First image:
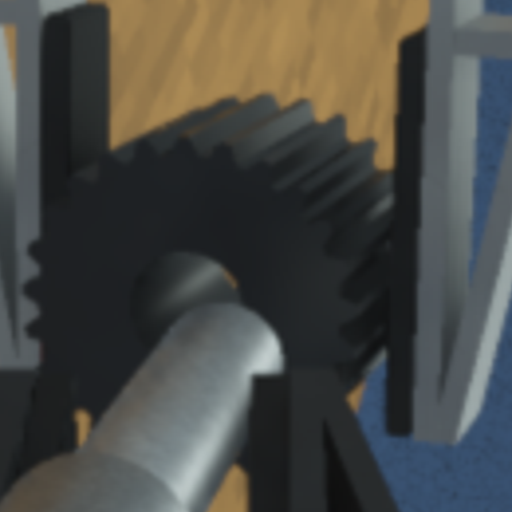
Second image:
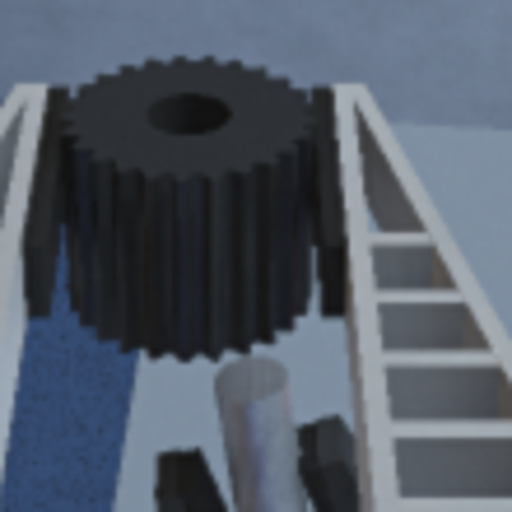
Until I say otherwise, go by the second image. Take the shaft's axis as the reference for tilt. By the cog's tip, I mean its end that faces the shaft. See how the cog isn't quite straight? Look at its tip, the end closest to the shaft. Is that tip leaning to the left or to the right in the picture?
Left
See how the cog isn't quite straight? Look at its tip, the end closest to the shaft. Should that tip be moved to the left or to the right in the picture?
Right
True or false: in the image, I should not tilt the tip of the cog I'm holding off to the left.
True
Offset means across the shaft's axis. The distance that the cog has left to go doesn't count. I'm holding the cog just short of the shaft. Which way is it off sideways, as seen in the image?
Left.
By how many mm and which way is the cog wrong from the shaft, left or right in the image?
4 mm left
